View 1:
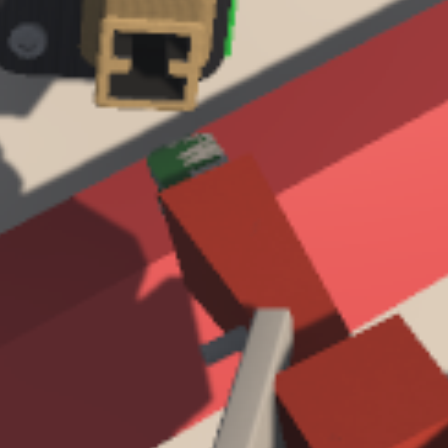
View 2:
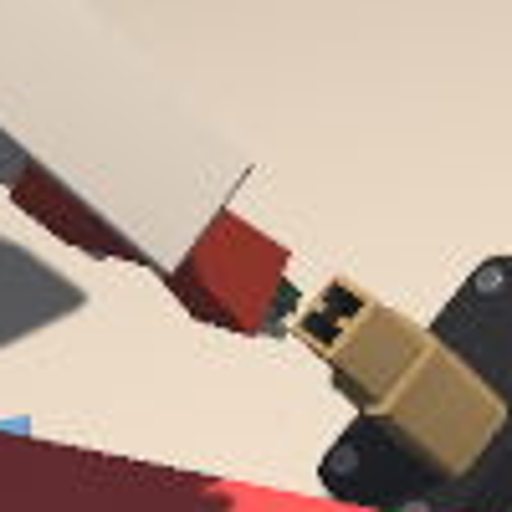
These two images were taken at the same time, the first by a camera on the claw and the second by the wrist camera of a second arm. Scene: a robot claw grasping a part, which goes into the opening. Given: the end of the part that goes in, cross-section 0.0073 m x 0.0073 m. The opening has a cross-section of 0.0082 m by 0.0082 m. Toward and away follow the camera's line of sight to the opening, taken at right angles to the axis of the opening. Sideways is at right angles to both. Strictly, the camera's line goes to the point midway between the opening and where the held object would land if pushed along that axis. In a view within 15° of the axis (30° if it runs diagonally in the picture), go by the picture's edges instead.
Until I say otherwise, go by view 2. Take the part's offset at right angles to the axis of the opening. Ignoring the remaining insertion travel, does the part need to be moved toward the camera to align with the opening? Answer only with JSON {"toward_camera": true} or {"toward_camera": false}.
{"toward_camera": false}
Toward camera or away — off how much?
3.6 mm toward the camera.
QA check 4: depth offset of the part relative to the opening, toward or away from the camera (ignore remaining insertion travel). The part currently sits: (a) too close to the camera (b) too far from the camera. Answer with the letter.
a
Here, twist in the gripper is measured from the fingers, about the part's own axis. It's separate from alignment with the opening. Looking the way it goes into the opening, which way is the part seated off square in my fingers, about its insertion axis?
Counterclockwise
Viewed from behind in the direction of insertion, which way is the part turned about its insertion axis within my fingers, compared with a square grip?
Anticlockwise
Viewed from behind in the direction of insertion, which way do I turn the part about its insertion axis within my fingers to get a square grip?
Clockwise
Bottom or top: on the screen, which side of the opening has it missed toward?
bottom
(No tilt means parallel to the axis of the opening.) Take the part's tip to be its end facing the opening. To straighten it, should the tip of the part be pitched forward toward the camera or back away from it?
The tip should be pitched forward toward the camera.
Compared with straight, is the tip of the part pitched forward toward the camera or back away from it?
The tip is pitched back away from the camera.
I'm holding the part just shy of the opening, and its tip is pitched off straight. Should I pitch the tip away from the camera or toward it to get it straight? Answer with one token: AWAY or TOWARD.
TOWARD
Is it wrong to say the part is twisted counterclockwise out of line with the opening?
No
